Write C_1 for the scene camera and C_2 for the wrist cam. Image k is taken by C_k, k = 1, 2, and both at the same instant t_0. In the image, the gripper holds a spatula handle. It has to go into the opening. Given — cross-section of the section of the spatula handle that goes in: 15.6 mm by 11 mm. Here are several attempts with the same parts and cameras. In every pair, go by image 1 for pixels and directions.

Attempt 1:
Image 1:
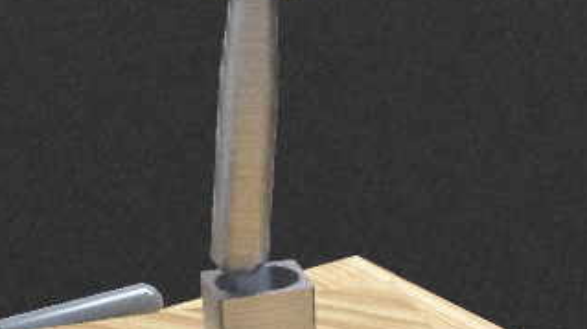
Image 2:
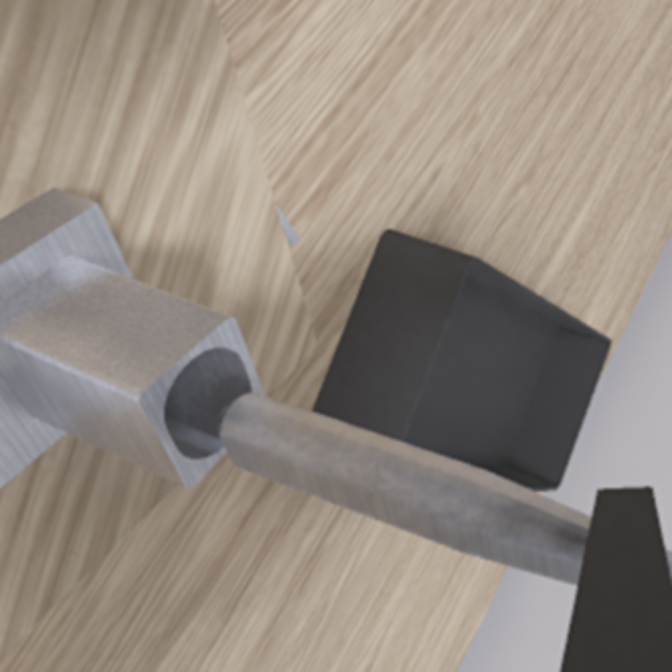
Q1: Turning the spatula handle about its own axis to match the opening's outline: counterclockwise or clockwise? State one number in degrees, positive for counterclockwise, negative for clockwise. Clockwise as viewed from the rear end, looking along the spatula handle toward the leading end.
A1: 5
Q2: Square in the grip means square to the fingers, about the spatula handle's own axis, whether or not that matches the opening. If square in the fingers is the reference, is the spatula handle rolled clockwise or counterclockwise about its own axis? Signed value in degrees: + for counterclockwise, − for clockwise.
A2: 0
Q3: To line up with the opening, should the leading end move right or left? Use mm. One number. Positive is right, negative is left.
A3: 4.7
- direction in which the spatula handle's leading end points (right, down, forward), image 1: [-0.07, 0.91, 0.40]

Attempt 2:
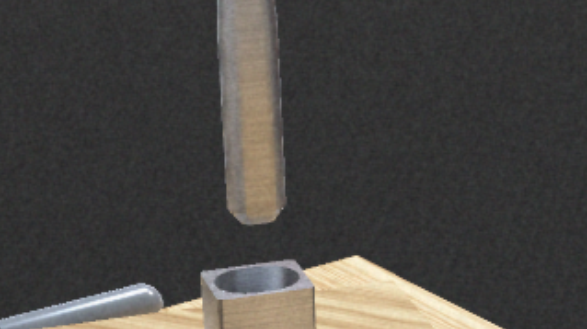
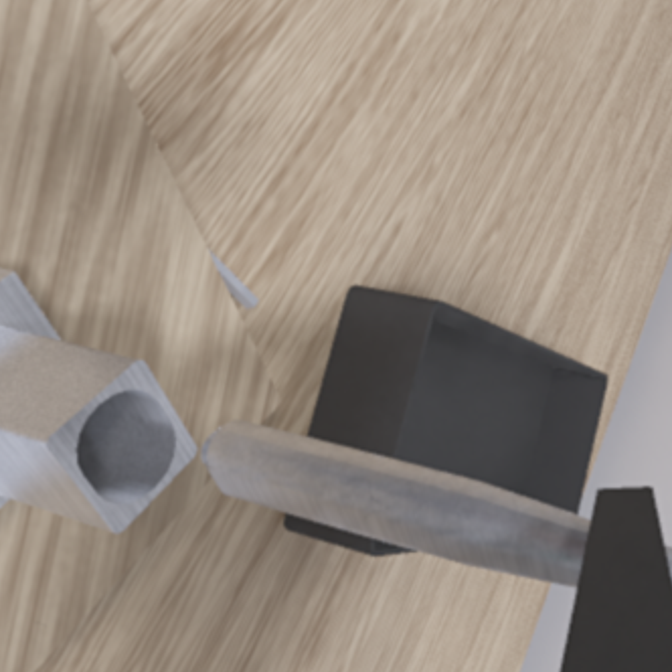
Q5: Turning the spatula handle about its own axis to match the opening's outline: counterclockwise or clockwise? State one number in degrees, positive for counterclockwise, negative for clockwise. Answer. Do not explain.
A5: 0
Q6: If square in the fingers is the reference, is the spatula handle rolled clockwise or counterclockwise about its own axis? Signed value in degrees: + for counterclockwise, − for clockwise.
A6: 4
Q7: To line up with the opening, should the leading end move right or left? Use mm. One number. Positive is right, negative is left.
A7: -1.0
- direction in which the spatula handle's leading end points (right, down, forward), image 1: [0.03, 0.90, 0.44]
